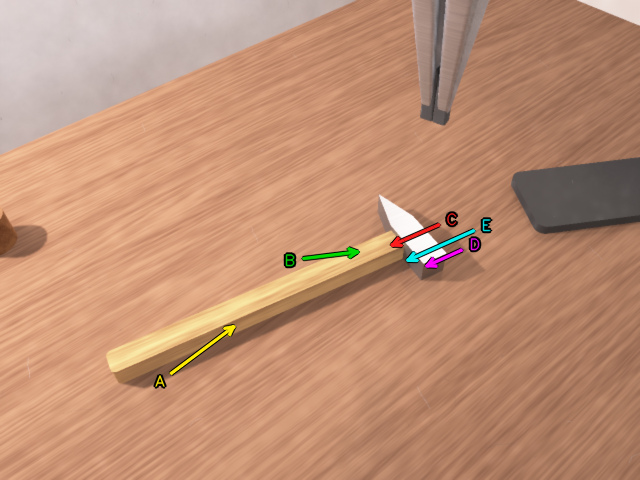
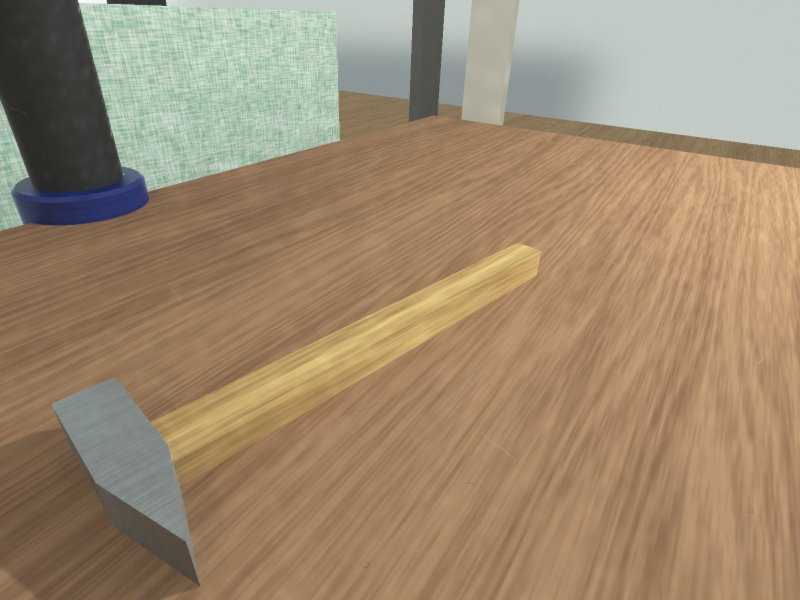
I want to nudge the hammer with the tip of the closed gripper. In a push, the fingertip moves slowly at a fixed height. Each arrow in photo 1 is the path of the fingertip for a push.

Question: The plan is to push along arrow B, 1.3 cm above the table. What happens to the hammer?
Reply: It slides, and turns counterclockwise by about 15° (seen from above).
